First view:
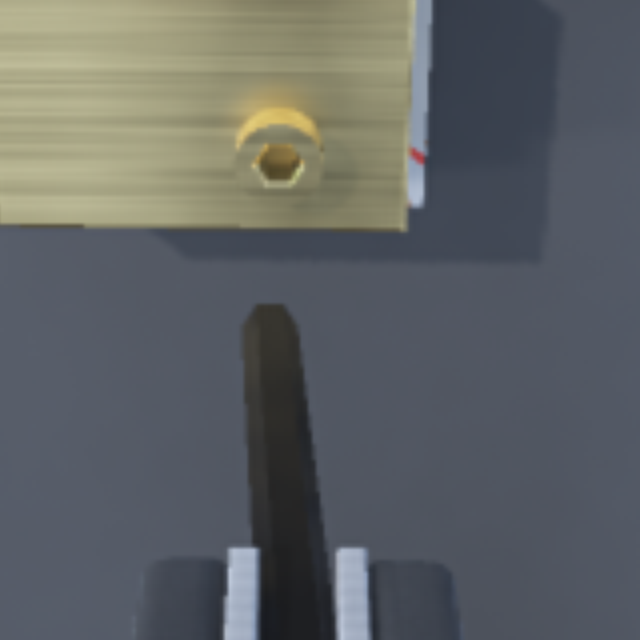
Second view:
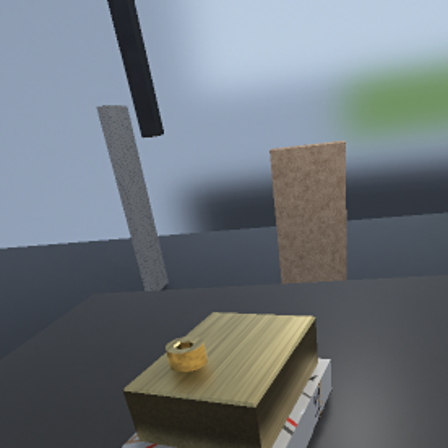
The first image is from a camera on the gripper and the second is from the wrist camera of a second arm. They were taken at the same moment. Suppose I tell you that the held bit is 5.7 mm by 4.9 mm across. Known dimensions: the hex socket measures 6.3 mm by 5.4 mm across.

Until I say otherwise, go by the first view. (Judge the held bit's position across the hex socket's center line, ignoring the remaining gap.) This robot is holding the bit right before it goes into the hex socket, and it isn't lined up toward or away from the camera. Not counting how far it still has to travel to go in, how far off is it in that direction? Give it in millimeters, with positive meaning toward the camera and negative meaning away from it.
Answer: +5.2 mm

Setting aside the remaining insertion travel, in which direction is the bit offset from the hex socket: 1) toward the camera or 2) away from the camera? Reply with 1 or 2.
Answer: 1

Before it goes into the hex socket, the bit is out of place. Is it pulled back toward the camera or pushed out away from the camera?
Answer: Pulled back

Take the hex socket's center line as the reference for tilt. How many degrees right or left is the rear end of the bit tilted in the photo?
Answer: 4° right.

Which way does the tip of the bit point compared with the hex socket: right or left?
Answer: Left

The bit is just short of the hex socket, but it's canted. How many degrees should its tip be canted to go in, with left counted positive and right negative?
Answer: -4°
